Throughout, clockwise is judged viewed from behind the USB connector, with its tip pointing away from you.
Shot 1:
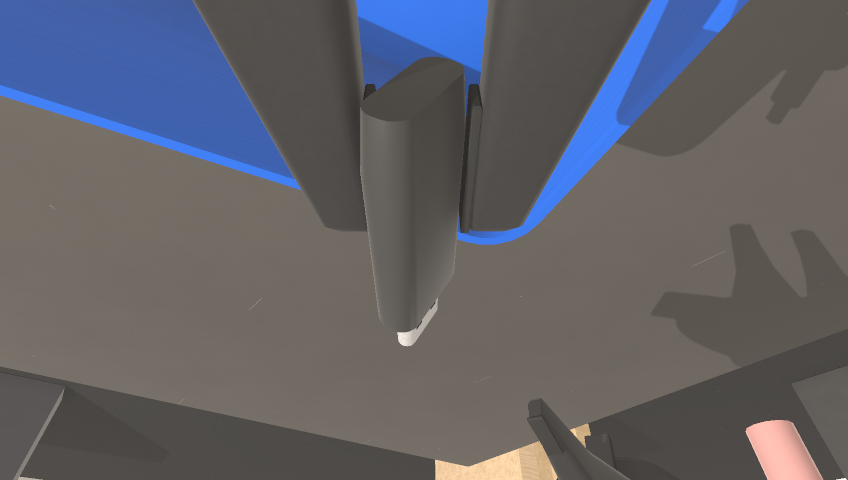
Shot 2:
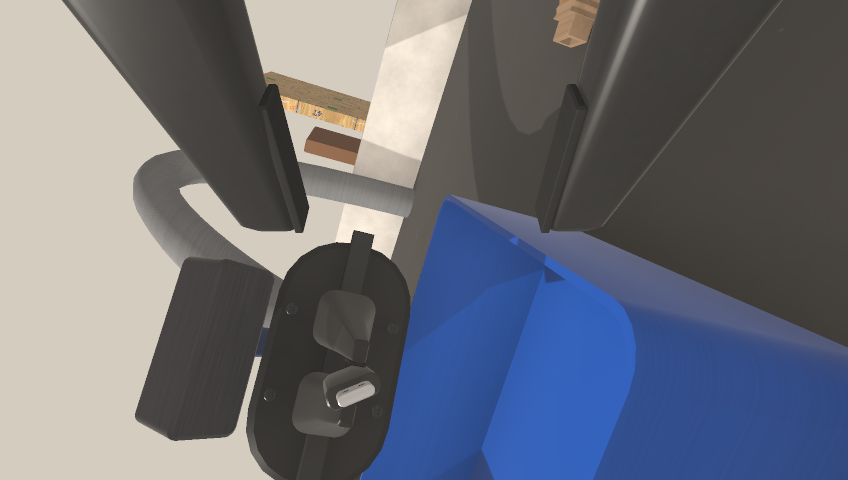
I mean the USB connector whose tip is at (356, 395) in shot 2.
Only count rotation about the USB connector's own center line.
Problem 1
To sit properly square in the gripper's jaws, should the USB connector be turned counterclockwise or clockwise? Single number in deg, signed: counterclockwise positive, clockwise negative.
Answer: 31
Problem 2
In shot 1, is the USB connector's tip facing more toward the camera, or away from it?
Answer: Away
